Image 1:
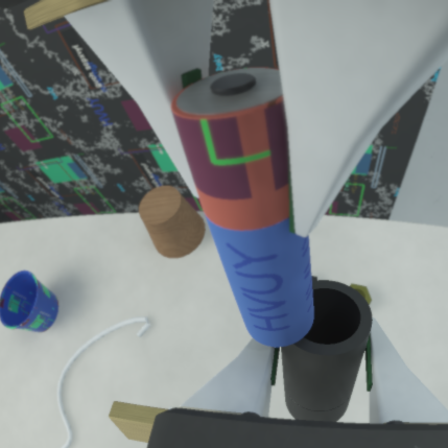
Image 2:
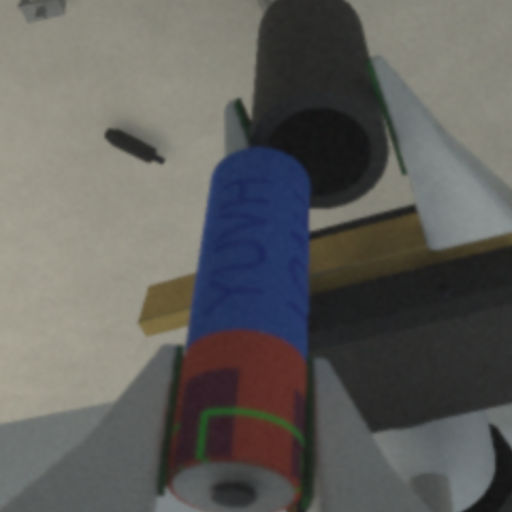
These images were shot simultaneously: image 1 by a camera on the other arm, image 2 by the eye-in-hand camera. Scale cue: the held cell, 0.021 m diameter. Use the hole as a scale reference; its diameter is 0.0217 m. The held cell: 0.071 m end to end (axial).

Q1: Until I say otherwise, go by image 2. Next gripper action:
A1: Swing the held cell's back end 6° toward the camera, pivoting on its tip. Move the held cell 12.3 mm right and 7.2 mm toward the camera. Then guide it straight in.
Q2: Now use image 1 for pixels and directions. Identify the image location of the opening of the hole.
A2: [325, 314]
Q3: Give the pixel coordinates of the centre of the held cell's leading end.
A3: [279, 316]
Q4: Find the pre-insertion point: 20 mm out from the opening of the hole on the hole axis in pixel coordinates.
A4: [330, 269]
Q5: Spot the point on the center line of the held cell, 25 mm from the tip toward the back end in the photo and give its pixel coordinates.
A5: [267, 262]
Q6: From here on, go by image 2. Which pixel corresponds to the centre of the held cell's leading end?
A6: [260, 185]
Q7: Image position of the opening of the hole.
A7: [319, 153]
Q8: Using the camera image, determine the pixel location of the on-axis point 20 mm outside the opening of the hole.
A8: [322, 210]
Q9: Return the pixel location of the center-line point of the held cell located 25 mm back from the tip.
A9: [252, 272]
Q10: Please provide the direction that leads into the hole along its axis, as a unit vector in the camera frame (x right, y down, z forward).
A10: [0.07, -0.73, 0.67]
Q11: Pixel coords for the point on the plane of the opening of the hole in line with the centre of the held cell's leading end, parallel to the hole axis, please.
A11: [260, 181]
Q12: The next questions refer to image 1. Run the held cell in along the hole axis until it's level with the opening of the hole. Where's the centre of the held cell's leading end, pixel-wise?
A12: [279, 318]
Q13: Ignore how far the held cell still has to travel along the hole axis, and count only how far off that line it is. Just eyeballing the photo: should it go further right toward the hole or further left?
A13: It should go further right.
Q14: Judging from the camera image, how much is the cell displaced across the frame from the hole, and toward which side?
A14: 14.1 mm toward the left
